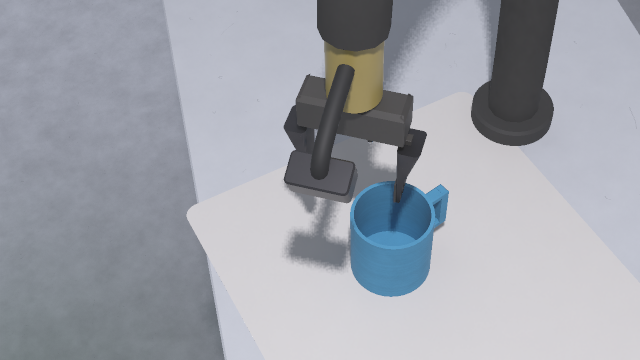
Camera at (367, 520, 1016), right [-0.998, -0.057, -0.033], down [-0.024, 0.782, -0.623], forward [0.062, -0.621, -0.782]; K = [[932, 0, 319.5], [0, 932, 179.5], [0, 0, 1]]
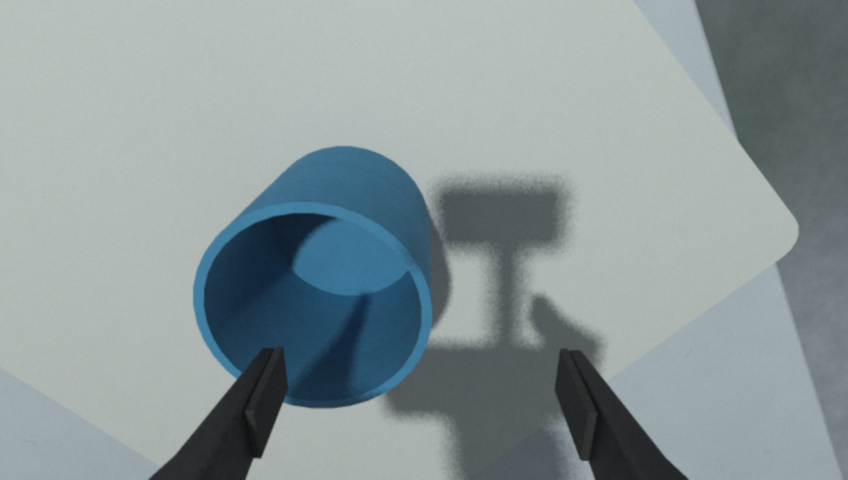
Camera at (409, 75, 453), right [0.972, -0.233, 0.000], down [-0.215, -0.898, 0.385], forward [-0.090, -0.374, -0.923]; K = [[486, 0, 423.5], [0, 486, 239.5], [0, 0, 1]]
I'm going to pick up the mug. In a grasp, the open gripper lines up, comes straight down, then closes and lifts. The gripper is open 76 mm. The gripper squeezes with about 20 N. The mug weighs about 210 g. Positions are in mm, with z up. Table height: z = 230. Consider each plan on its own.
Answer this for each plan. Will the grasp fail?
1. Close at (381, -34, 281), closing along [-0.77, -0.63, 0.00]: Yes.
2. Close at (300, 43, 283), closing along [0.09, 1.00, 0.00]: Yes.
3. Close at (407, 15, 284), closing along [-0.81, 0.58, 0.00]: Yes.
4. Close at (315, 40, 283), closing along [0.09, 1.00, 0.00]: Yes.
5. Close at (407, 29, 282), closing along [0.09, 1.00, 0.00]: Yes.
